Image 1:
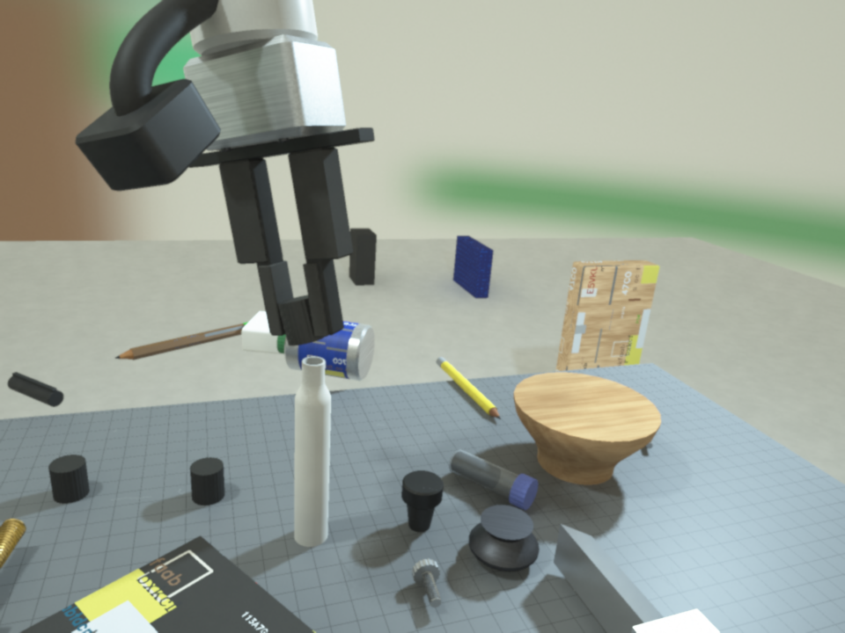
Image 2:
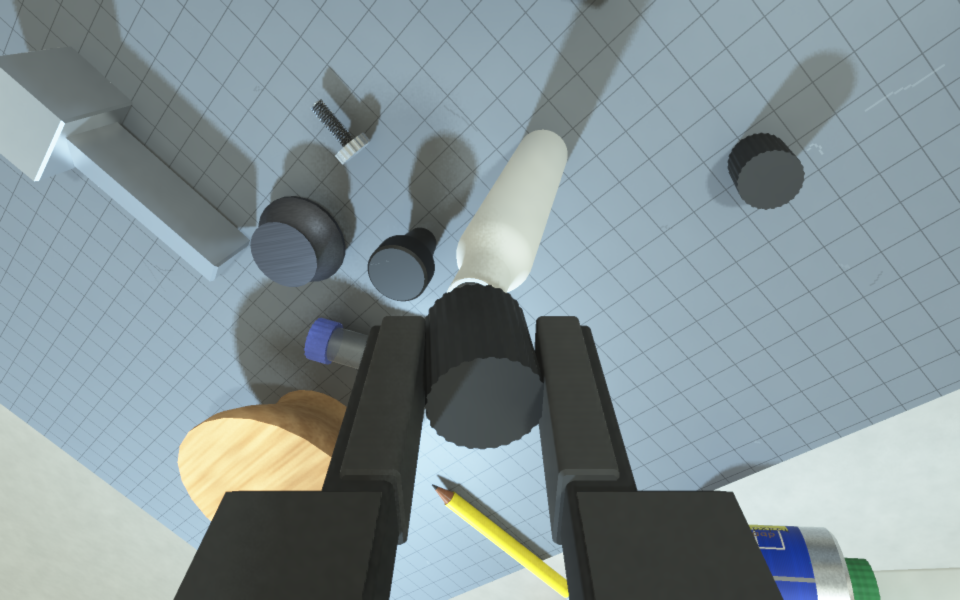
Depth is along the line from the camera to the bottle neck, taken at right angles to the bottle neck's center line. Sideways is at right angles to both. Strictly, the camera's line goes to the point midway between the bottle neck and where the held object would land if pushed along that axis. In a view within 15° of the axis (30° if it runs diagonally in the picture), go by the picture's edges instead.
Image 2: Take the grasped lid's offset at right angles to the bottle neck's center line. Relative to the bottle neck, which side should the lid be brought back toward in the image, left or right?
Left
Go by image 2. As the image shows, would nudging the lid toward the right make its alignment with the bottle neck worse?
Yes
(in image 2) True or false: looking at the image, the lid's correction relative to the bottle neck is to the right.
False
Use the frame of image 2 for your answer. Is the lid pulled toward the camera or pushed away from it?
pulled
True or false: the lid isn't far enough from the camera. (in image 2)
True
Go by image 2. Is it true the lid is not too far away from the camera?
Yes
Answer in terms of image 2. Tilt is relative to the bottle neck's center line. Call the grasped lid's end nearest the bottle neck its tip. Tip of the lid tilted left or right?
Left
